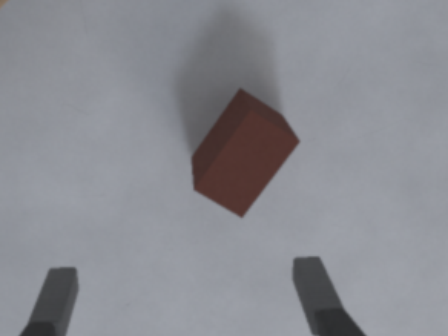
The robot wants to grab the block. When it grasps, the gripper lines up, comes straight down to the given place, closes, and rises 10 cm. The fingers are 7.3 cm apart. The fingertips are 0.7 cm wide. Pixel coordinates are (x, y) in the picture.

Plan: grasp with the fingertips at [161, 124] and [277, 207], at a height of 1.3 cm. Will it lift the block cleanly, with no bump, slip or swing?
Yes
